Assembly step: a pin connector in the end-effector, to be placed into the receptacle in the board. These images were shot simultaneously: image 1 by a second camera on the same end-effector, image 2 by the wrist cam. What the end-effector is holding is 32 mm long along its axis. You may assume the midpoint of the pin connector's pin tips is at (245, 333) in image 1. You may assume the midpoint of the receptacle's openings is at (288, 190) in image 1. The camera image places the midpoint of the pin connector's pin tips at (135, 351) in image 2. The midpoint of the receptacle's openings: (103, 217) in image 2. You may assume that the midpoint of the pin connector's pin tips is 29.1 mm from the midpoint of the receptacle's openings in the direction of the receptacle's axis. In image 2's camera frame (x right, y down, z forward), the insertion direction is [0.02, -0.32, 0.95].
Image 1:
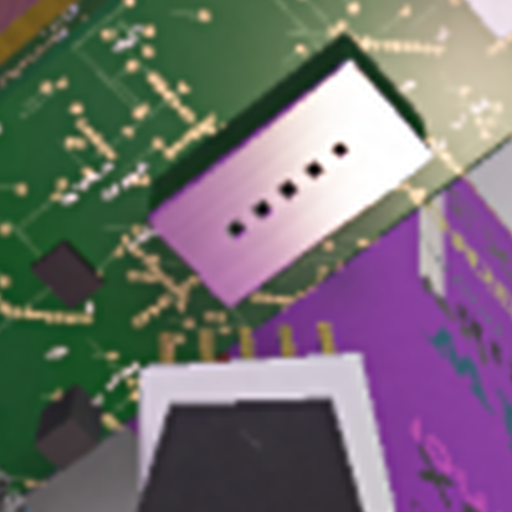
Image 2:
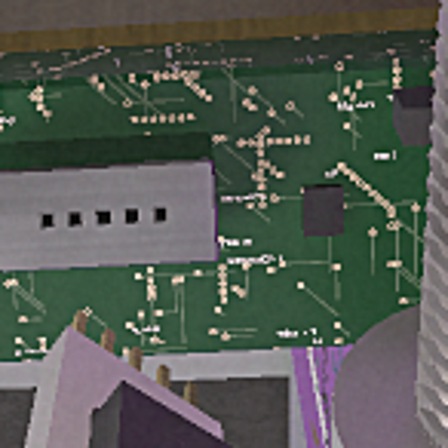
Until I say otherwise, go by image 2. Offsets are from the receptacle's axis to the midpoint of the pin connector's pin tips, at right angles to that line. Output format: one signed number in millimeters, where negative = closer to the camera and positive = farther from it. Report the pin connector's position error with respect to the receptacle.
2

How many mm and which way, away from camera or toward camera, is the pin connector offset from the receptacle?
2 mm away from the camera.

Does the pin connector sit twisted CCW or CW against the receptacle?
It sits twisted 38° CW.

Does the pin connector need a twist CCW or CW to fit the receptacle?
It needs a 38° twist CCW.

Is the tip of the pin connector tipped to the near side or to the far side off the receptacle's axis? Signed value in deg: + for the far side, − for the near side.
3

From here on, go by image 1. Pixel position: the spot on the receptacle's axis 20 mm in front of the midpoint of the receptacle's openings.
(291, 279)

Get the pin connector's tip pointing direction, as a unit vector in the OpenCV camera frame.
[-0.04, -0.33, 0.94]

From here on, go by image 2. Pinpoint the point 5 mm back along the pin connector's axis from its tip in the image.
(133, 374)

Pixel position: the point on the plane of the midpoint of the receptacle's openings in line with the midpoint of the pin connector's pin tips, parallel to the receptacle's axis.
(134, 233)

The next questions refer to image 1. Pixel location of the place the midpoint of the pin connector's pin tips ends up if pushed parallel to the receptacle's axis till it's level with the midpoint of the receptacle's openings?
(246, 195)
